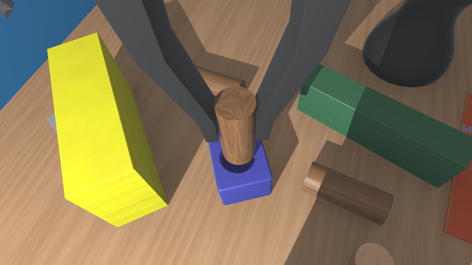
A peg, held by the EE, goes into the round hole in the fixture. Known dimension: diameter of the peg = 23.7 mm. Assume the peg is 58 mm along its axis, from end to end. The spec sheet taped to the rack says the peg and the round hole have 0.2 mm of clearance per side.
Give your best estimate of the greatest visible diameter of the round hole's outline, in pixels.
33
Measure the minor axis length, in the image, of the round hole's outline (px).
30
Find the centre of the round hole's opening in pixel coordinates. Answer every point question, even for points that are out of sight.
(237, 155)
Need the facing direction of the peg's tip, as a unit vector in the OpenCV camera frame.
[0.05, 0.51, 0.86]
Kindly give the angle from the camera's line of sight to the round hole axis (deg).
26.6
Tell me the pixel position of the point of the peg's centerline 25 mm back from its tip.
(237, 132)
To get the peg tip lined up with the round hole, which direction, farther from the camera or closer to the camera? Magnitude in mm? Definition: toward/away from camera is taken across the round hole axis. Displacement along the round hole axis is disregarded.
3.7 mm closer
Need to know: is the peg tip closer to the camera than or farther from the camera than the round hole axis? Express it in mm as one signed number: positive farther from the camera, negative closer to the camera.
3.7
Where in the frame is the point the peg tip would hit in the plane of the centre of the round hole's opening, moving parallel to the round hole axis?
(239, 151)
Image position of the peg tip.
(238, 150)
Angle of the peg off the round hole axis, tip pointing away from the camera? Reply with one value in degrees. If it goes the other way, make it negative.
0.6
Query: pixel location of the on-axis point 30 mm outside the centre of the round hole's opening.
(234, 134)
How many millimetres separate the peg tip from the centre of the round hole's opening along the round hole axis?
1.5 mm
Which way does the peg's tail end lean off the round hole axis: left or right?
right
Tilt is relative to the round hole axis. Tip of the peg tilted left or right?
Left
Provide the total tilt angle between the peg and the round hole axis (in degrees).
1.8
